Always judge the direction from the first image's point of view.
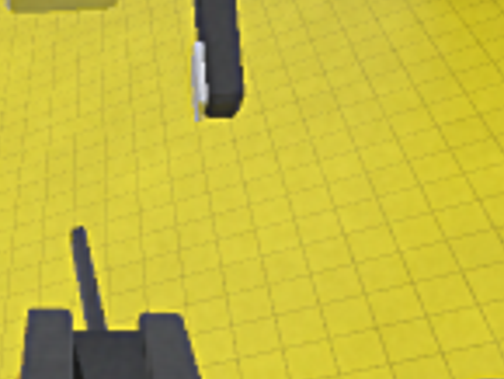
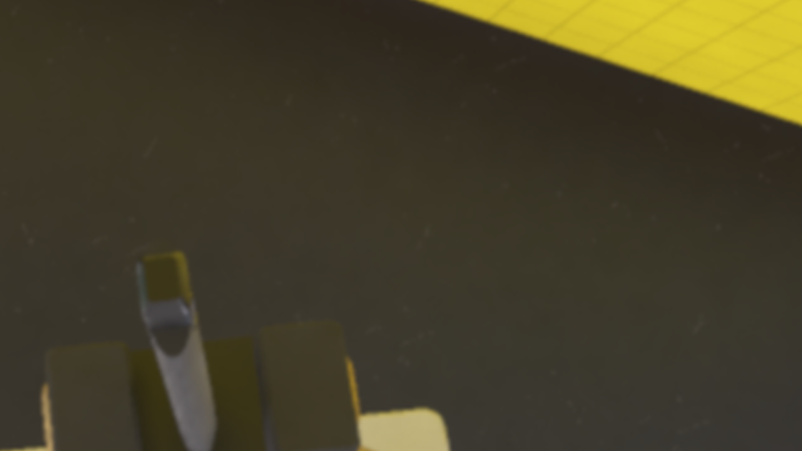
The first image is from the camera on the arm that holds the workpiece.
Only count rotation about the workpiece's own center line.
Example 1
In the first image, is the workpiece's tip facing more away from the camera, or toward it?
away
